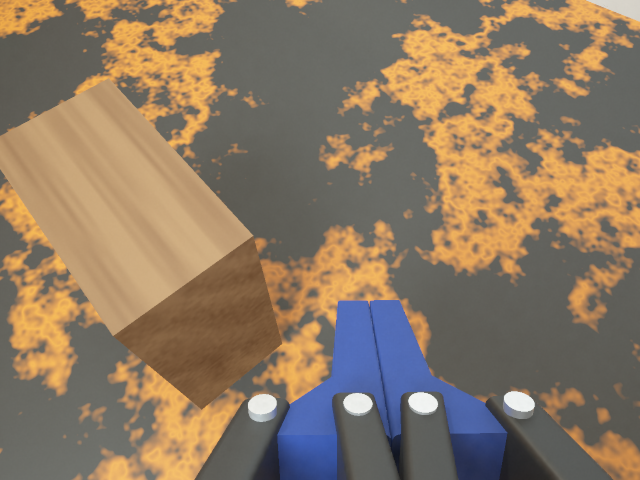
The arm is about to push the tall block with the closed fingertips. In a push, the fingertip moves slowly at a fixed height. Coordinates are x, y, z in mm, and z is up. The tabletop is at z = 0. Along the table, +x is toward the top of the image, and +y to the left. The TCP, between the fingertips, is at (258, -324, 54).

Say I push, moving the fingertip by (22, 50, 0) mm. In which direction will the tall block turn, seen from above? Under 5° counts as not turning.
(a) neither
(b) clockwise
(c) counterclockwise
a
